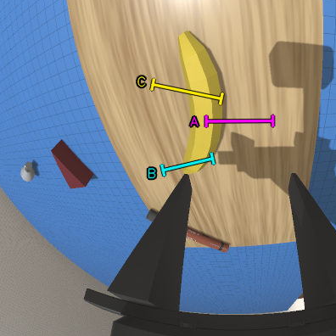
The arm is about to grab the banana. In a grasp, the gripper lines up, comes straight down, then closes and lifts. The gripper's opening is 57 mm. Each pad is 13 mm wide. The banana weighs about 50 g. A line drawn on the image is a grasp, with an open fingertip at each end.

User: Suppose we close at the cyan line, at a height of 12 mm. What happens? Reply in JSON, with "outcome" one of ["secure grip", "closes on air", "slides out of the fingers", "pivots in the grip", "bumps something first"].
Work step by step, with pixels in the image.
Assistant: Open fingertips: (163, 170) and (212, 158)
Way in: a finger hits the banana at (209, 156).
Answer: {"outcome": "bumps something first"}
